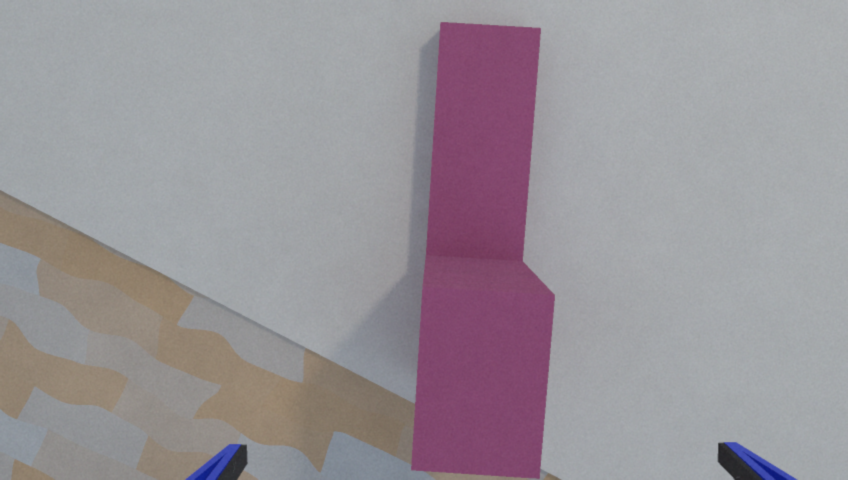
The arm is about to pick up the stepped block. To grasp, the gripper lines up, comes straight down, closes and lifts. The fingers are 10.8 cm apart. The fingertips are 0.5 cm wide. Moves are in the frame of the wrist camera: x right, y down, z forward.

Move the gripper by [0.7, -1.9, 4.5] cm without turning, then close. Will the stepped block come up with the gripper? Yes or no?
Yes

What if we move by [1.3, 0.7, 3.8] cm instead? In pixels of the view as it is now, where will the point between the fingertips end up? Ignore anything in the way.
[514, 432]

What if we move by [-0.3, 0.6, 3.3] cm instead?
[459, 436]

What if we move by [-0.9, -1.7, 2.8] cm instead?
[439, 358]

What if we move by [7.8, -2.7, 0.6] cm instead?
[807, 333]

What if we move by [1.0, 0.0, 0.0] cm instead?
[526, 452]

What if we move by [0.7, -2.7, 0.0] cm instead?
[513, 335]
